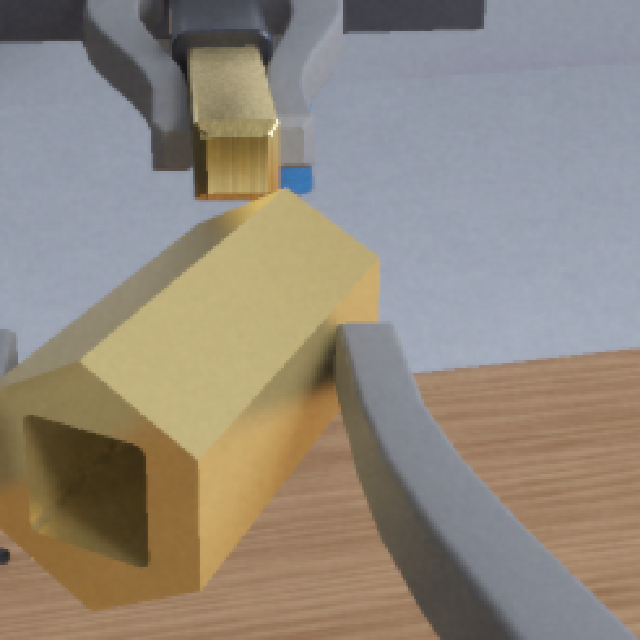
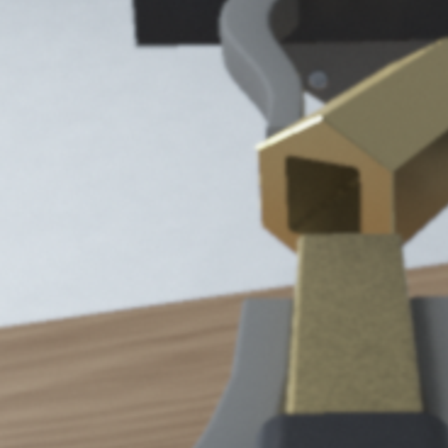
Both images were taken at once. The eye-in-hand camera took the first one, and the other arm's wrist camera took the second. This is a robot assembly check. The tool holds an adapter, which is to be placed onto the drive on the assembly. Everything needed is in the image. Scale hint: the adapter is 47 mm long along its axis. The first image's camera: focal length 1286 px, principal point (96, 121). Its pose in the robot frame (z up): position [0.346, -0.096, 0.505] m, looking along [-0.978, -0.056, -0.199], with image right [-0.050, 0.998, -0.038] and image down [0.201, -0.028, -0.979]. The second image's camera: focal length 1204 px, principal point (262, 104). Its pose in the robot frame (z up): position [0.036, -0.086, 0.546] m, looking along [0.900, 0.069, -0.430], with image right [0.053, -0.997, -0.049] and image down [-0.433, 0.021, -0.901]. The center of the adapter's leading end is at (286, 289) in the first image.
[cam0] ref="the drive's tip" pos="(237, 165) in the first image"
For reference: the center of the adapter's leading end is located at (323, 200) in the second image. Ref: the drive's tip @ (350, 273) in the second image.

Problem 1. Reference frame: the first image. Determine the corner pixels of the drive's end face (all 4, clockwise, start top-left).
(200, 132), (273, 130), (273, 197), (201, 199)
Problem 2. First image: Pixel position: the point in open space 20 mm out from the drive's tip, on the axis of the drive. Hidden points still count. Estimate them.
(246, 219)
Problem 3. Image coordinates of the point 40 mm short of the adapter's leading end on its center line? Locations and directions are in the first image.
(123, 452)
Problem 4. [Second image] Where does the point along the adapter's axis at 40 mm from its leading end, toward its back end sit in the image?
(431, 120)
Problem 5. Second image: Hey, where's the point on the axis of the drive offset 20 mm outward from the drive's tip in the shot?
(349, 209)
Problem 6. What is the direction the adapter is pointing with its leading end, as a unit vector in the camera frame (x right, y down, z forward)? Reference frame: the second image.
[-0.53, 0.30, -0.80]
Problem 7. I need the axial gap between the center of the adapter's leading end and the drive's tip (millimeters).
32.8 mm
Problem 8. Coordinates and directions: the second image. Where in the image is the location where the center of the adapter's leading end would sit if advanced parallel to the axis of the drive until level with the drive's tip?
(320, 302)
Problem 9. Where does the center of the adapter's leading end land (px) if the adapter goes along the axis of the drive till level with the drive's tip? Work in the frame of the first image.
(264, 190)
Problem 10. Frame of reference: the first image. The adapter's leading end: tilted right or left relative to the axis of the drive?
right
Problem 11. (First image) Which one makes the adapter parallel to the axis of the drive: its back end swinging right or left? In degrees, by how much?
right, 28°
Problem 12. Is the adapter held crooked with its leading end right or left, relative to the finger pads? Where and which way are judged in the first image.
right
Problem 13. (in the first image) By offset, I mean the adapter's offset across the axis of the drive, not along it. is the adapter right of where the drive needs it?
yes
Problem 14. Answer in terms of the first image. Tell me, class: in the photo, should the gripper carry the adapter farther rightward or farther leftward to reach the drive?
It should carry it farther leftward.
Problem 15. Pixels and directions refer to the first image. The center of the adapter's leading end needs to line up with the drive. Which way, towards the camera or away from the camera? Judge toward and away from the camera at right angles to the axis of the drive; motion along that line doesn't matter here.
towards
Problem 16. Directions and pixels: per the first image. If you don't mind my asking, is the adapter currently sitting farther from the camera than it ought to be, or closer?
farther
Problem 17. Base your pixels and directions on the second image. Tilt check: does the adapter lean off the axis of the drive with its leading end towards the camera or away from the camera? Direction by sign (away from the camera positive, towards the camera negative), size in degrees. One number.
+1
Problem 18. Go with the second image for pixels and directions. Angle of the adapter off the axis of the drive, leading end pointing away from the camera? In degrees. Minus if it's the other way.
+1
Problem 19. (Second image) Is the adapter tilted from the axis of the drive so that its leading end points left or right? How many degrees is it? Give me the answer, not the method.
left, 28°
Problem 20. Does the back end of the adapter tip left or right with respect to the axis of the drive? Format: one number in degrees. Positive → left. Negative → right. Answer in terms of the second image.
-28
